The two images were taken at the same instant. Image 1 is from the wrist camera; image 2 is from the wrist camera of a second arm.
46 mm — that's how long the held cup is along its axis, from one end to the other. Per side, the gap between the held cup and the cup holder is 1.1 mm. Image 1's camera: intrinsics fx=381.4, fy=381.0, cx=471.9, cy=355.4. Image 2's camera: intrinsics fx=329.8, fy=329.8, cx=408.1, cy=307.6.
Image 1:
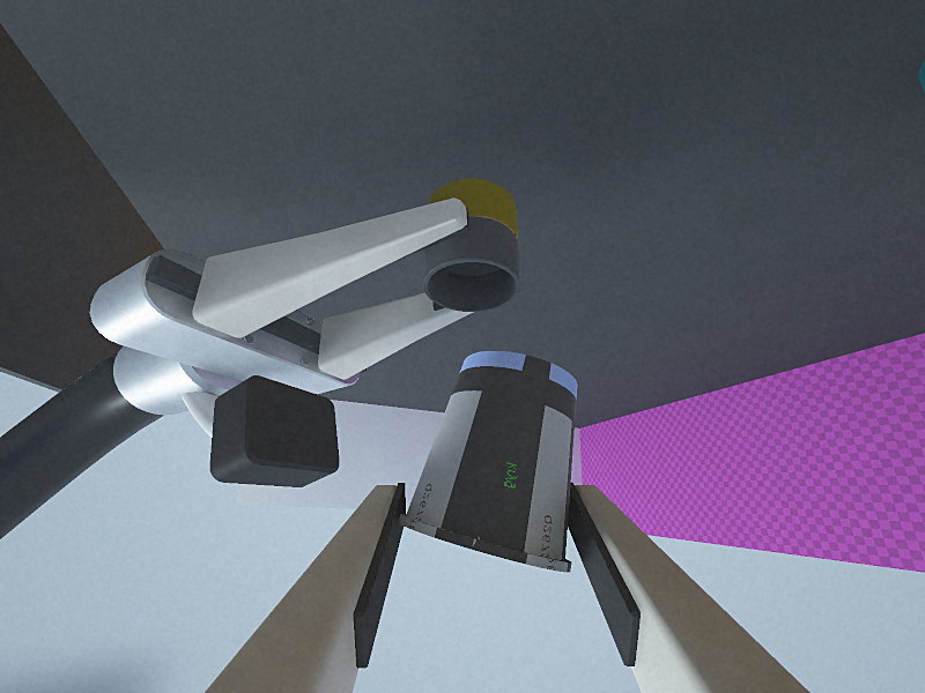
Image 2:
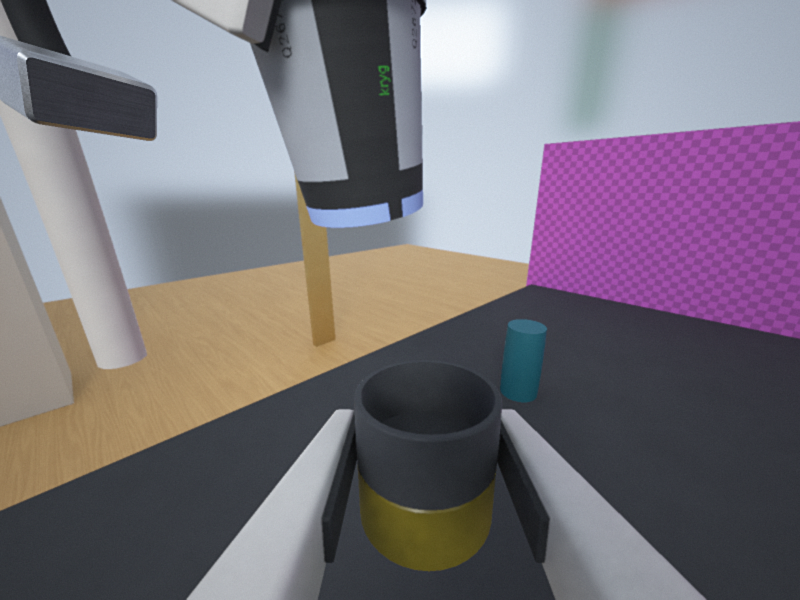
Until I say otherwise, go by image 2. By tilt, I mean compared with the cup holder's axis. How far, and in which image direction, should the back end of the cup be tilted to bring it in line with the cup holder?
7° to the right
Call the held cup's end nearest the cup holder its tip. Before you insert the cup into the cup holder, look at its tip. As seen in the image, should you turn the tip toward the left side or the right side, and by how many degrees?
The left side, 7 degrees
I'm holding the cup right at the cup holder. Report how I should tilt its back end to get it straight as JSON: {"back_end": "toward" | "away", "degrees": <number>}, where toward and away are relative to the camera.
{"back_end": "away", "degrees": 13}
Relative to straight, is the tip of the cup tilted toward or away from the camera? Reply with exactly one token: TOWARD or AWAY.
AWAY
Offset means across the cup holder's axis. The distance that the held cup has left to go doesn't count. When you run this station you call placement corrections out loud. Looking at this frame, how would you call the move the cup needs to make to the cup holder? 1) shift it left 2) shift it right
2
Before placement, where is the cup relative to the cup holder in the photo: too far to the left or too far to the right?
It's too far to the left.
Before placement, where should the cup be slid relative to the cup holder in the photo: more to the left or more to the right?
It should be slid more to the right.
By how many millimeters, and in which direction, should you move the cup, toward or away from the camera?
25.3 mm toward the camera
